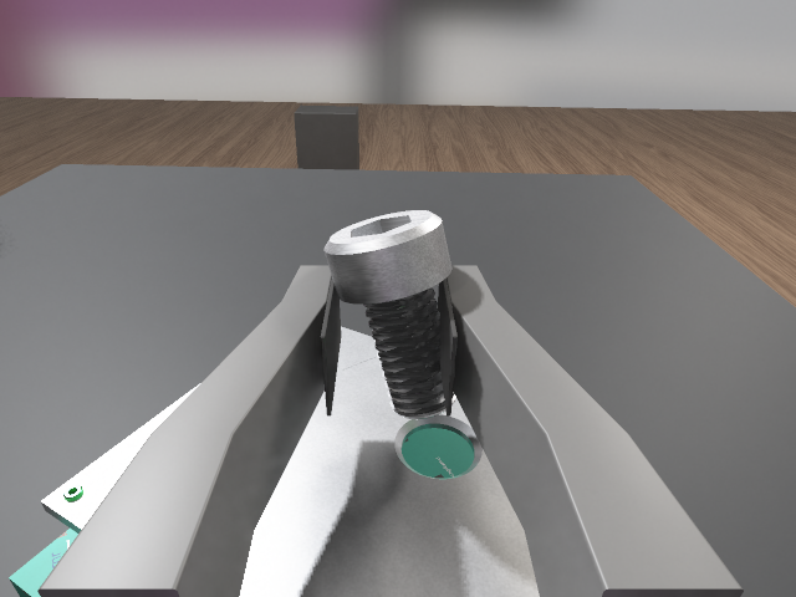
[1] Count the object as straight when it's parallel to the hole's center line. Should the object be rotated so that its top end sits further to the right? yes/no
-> yes
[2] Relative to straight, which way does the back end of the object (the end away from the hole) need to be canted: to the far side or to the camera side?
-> Camera side
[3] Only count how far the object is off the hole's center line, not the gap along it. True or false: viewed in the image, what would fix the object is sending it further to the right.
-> True
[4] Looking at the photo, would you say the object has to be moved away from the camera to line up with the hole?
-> No
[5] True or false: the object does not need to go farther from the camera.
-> True
